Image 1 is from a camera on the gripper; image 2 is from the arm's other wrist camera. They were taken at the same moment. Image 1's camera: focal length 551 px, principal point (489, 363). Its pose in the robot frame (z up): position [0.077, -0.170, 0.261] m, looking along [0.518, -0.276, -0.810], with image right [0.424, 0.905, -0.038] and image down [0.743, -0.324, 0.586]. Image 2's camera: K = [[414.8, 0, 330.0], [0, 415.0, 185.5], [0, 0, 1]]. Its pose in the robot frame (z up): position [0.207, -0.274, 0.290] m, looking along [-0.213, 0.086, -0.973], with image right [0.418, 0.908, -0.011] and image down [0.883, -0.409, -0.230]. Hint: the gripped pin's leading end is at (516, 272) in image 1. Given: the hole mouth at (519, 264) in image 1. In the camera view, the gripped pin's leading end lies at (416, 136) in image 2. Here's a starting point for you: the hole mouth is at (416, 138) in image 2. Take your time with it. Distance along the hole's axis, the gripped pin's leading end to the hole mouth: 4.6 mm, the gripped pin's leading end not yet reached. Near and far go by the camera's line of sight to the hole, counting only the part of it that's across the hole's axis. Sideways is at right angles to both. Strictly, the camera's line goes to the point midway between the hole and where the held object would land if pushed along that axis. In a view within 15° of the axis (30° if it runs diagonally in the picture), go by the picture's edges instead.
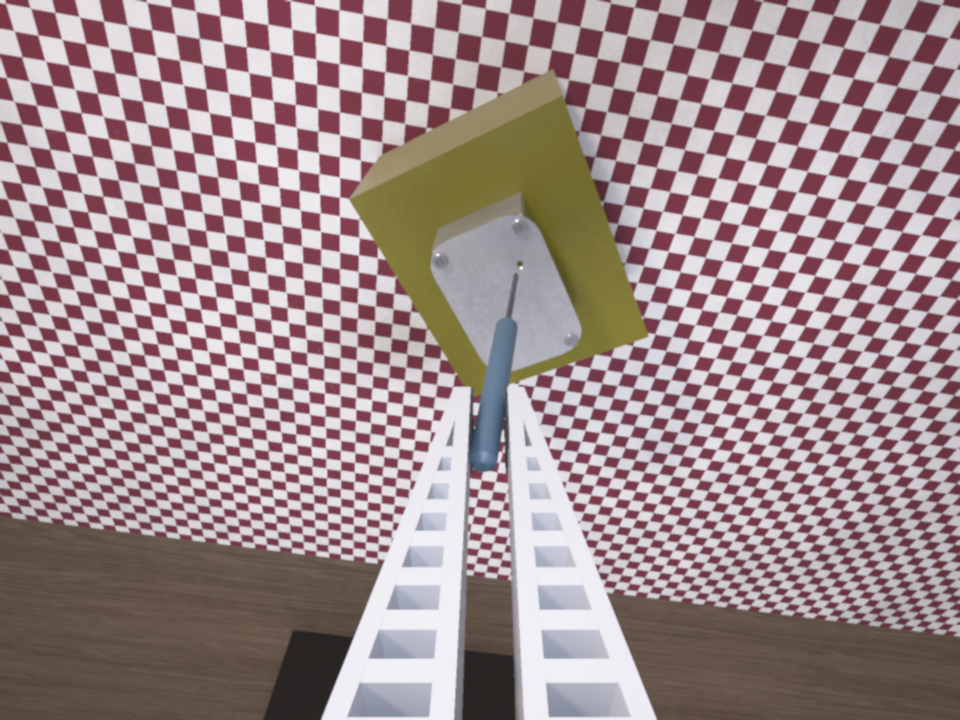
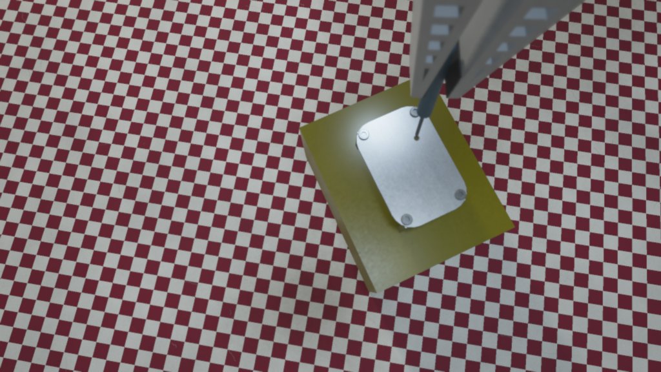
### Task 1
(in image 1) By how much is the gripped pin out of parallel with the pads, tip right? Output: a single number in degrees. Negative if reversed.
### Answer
7
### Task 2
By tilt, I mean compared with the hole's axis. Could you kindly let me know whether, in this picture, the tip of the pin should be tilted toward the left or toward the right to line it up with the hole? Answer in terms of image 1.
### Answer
The tip should be tilted toward the left.
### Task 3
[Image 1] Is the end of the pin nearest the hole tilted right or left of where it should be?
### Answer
right
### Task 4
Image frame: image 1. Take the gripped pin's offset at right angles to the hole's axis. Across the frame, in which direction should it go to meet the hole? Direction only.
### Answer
right
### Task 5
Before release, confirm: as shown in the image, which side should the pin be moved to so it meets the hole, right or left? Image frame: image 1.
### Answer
Right
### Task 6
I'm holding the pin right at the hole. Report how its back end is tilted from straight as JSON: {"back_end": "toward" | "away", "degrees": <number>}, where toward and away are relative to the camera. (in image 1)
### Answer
{"back_end": "away", "degrees": 2}
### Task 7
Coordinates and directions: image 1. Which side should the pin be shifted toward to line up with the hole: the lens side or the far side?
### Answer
the lens side
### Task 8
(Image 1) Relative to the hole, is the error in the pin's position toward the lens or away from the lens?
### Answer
Away from the lens
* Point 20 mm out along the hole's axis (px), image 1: (520, 291)
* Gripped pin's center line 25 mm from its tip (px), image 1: (509, 310)
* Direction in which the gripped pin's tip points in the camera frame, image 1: [0.12, -0.61, 0.79]
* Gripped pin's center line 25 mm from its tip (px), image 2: (421, 119)
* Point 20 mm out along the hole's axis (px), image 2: (424, 123)
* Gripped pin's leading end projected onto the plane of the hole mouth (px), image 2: (414, 139)
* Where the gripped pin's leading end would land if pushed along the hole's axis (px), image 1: (516, 266)
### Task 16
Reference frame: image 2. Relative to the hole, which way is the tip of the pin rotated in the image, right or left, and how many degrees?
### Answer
Right, 4 degrees
